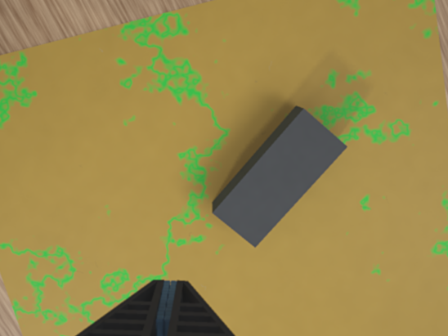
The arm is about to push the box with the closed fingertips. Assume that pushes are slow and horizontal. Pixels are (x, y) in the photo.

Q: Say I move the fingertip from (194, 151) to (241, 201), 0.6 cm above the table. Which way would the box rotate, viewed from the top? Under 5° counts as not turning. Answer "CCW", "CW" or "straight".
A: CCW
